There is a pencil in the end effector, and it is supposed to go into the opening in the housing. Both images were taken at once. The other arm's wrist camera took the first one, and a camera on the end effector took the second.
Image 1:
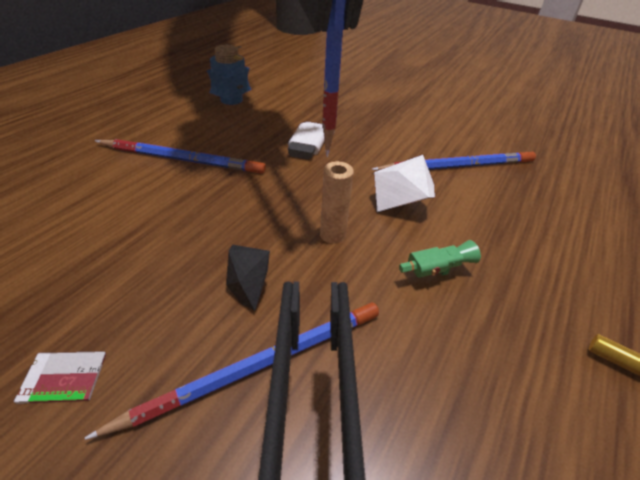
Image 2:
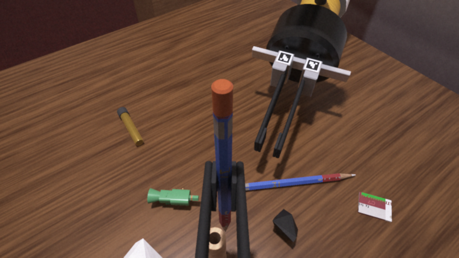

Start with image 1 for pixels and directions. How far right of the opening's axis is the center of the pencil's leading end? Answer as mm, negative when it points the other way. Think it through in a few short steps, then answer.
Leading end at (327, 156), opening at (338, 169)
Gap along the axis ≈ 11.1 mm
Pushed straight in, it lands at (326, 172)
Its miss has a component of 12.3 px left
Scale that way ≈ 1.7 px/mm
Offset = 12.3 / 1.7 = 7.2 mm
So: -7.2

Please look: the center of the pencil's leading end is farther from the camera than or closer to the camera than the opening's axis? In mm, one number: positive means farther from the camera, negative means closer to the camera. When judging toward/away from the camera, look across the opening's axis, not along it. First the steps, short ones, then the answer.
Image 1: leading end at (327, 156), opening at (338, 169)
Image 2: leading end at (225, 231), opening at (214, 238)
Let g be the gap along the axis, d the offset away from image 1's camera, and s the offset to the right in image 1
s ≈ -7.2 mm
In image 1 it looks 6.7 mm out along the axis: 0.84 g + 0.55 d + 0.01 s = 6.7
In image 2 it looks 3.6 mm out along the axis: 0.34 g - 0.79 d + 0.52 s = 3.6
Solving: g = 11.0 mm, d = -4.5 mm
So: -4.5

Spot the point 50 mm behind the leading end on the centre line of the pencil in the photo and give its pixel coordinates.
(332, 66)

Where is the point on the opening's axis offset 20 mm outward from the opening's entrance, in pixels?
(341, 139)

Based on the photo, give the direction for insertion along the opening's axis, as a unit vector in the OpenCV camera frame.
[-0.05, 0.73, 0.68]

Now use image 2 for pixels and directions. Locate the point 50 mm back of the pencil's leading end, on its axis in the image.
(224, 201)

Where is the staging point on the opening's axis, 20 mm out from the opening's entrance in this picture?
(213, 228)

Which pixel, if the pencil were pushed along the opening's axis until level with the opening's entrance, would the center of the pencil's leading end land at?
(225, 236)
